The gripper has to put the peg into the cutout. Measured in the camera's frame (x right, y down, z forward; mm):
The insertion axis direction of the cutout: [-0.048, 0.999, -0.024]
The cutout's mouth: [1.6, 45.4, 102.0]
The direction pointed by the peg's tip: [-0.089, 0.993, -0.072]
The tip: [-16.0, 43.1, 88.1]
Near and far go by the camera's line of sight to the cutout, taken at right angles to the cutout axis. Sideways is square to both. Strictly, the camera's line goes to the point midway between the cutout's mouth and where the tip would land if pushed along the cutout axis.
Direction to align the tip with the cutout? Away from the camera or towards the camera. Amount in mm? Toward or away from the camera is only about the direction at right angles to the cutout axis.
Away, 13 mm
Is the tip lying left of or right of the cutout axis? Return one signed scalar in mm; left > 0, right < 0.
18
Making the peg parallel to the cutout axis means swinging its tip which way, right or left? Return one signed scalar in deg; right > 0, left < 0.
2
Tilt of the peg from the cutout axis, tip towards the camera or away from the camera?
Towards
